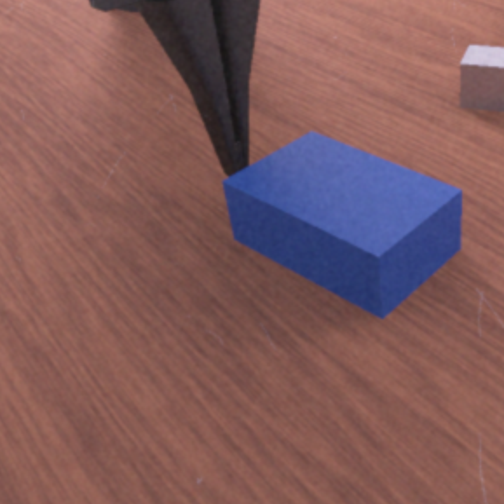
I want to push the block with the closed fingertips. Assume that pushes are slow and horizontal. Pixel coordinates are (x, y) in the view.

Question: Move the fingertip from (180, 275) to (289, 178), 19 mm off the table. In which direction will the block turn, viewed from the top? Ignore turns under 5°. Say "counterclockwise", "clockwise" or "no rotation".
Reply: clockwise
